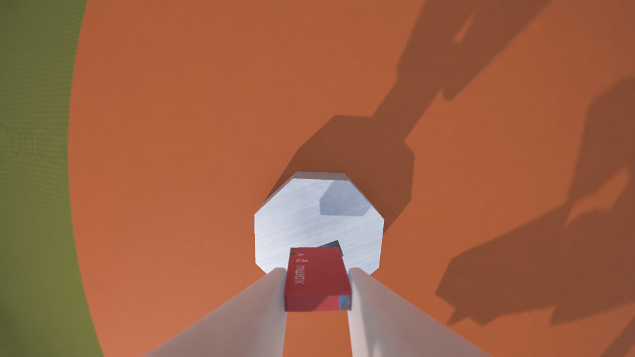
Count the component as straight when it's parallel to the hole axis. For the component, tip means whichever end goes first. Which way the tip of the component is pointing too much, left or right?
It points too much to the left.

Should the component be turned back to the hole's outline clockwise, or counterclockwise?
counterclockwise

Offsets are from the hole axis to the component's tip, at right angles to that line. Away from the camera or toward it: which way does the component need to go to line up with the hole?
away

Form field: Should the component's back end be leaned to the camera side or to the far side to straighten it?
The back end should be leaned 2° to the far side.

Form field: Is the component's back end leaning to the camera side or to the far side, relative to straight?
The back end leans 2° to the camera side.

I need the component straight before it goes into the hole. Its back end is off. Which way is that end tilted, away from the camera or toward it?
Toward the camera.

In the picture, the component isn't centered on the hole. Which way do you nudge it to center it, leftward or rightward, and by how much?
Rightward, 1 mm

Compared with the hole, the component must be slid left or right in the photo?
Right
